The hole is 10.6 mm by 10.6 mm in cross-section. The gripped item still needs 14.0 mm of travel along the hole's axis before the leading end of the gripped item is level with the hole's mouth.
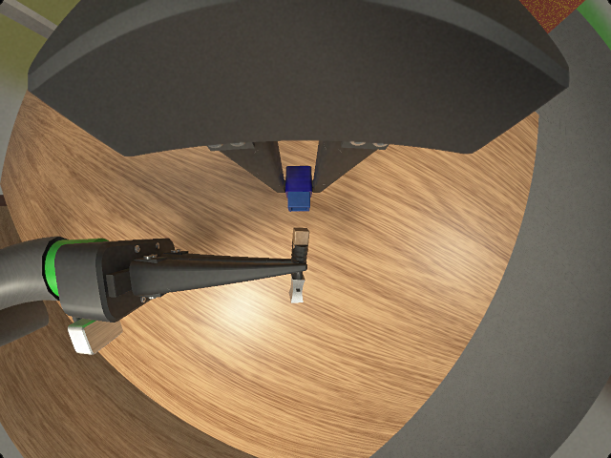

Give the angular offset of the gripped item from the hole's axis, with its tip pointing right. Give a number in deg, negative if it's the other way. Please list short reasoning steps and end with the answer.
Tip at [301, 229]
50 mm back along its center line: [296, 294]
If it were straight, that would be at [302, 302]
The difference has a component of 6.2 px left
At about 1.41 px/mm, that's 6.2 / 1.41 = 4.4 mm
Its tail end leans asin(4.4 / 50) = 5° that way, so its tip points right
Answer: 5

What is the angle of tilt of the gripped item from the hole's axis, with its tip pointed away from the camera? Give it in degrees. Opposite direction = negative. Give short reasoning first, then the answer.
If it were straight, the gripped item would be seen about 82° from end-on
It's seen about 103° from end-on
Its tail end leans 103 - 82 = 21° away from the camera, so its tip points toward the camera
Answer: -21
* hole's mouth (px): [299, 209]
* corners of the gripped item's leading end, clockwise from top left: [293, 227], [307, 227], [309, 231], [295, 230]
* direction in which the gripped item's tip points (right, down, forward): [0.09, -0.97, -0.23]
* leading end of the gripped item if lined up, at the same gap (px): [299, 229]
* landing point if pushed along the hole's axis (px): [301, 209]
